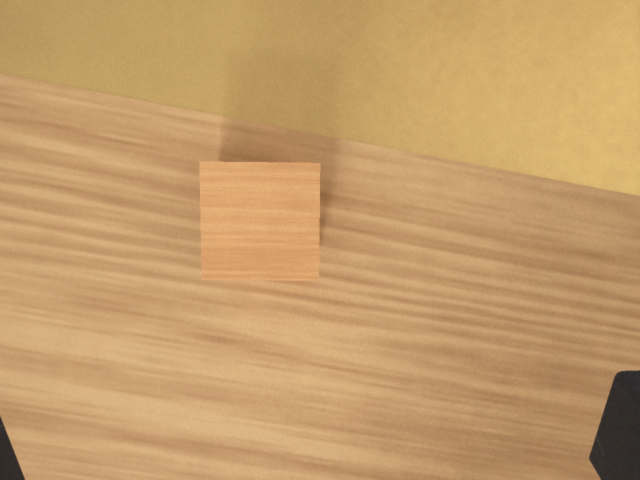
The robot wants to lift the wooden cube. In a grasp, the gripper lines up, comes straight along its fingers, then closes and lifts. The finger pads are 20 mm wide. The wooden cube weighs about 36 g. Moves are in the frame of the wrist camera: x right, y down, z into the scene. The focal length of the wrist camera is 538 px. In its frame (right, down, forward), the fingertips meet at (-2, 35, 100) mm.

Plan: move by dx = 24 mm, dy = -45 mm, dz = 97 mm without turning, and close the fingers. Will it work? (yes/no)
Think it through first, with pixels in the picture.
Open fingertips: (230, 216) and (527, 208)
Their height above the table: 20 mm
Way in: a finger hits the wooden cube at (201, 277).
Answer: no

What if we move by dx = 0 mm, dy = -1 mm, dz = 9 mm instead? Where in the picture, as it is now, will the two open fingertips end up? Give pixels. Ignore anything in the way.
(37, 419) and (576, 399)

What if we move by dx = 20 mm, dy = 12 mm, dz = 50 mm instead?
(189, 415) and (578, 400)

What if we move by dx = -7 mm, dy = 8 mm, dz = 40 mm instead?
(74, 411) and (494, 396)
